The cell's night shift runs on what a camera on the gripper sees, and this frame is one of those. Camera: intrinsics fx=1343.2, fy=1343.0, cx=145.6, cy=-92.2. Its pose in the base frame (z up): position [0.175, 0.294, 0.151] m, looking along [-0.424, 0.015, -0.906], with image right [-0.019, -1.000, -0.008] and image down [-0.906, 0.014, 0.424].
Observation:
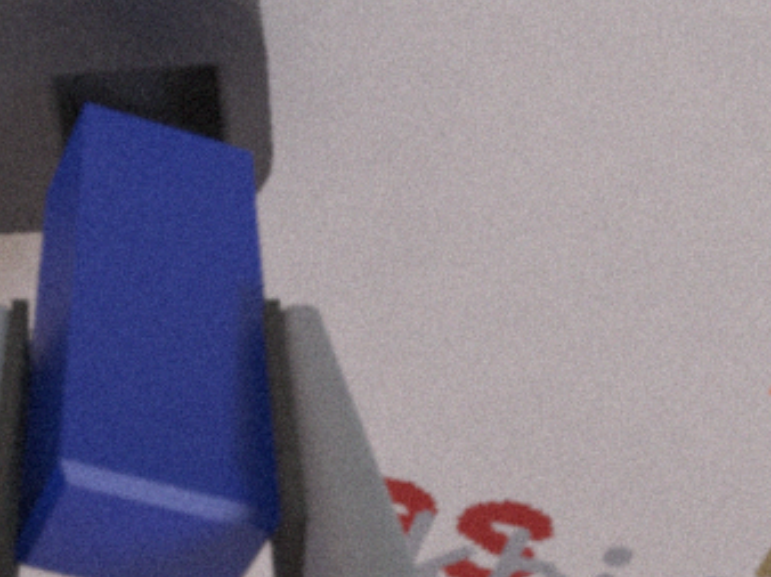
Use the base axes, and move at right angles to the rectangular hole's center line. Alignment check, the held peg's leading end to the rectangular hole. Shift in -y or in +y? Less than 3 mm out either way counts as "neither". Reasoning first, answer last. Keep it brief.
Move right ≈ -1.0 mm, along [-0.03, -1.00, 0.00]
Move away from the camera ≈ 2.0 mm, along [-1.00, 0.03, 0.00]
y: -1.0 × -1.0 + 2.0 × 0.03 = 1.1 mm
So: neither

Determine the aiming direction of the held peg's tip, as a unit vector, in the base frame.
[0.08, 0.00, -1.00]

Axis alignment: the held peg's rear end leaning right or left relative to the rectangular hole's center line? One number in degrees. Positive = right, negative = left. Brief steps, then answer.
Tip at (148, 165)
30 mm back along its center line: (146, 381)
If it were straight, that would be at (146, 361)
The difference has a component of 0.6 px right
At about 10.87 px/mm, that's 0.6 / 10.87 = 0.1 mm
Its rear end leans asin(0.1 / 30) = 0° that way
So: 0

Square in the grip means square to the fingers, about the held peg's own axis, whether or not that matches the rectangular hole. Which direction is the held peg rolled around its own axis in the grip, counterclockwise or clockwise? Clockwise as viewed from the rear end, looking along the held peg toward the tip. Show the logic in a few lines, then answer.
Across its tip, its midline runs from (76, 144) to (219, 186)
Square in the fingers, that would run from (72, 165) to (224, 165)
So it's rolled about 20° clockwise
So: clockwise

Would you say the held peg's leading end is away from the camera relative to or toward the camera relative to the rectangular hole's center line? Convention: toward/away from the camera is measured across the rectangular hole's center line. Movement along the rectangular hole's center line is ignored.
toward

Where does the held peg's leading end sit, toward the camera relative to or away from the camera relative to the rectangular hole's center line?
toward

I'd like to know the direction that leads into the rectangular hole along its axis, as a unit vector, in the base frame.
[0.00, 0.00, -1.00]

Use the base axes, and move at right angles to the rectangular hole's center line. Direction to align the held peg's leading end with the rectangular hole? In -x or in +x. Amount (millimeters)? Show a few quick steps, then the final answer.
Move right ≈ -1.0 mm, along [-0.03, -1.00, 0.00]
Move away from the camera ≈ 2.0 mm, along [-1.00, 0.03, 0.00]
x: -1.0 × -0.03 + 2.0 × -1.0 = -2.0 mm
So: -x, 2.0 mm

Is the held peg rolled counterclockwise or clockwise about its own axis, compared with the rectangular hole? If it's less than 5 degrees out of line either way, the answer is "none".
clockwise

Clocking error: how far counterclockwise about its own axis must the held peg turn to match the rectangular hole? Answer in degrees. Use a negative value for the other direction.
26

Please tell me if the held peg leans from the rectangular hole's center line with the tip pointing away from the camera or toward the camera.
toward

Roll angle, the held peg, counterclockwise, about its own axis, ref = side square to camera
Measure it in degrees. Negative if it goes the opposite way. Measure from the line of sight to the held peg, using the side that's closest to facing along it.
-20
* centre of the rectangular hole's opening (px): (140, 123)
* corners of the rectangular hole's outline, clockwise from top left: (52, 80), (217, 68), (225, 164), (66, 175)
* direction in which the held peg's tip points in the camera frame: [0.01, -0.50, 0.87]
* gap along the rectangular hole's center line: 11.2 mm
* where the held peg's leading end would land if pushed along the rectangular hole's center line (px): (148, 109)
